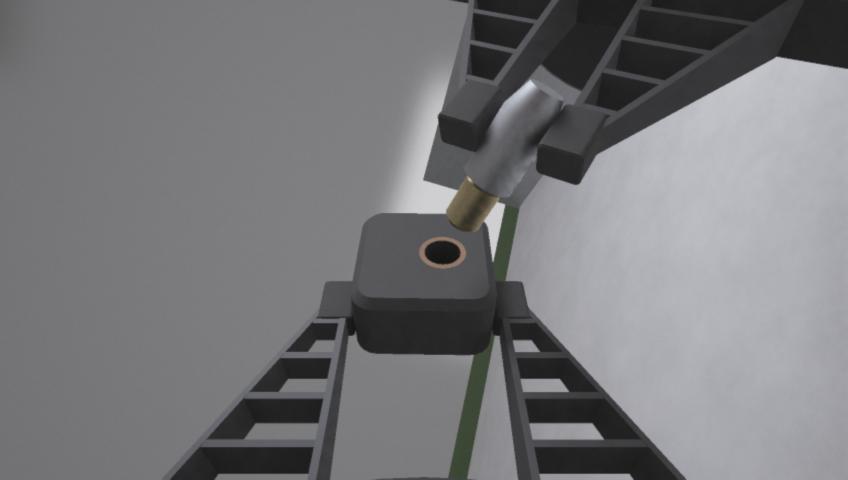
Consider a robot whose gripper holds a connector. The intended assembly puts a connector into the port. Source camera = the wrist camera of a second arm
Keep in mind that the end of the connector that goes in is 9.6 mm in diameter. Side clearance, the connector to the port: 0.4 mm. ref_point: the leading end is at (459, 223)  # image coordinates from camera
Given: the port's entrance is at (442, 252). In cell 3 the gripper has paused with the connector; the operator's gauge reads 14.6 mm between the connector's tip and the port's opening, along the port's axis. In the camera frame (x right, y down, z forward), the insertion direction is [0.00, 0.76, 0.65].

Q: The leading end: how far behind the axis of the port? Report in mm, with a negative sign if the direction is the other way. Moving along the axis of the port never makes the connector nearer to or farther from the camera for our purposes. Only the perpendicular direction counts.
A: -5

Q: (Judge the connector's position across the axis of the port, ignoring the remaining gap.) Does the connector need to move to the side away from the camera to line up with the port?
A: Yes
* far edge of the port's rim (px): (443, 240)
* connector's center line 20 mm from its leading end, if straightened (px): (463, 155)
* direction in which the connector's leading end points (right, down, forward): [-0.45, 0.73, 0.52]
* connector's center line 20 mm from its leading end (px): (501, 159)
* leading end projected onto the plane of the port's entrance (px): (457, 264)
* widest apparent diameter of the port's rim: 36 px
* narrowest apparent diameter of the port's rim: 24 px

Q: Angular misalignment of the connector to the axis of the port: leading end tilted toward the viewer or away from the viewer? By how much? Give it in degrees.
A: 7° toward

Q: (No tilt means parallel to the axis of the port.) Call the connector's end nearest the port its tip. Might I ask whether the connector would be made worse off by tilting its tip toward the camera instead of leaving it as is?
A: Yes

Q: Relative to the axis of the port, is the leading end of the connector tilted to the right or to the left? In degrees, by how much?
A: 26° left

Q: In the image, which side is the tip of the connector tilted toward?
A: Left
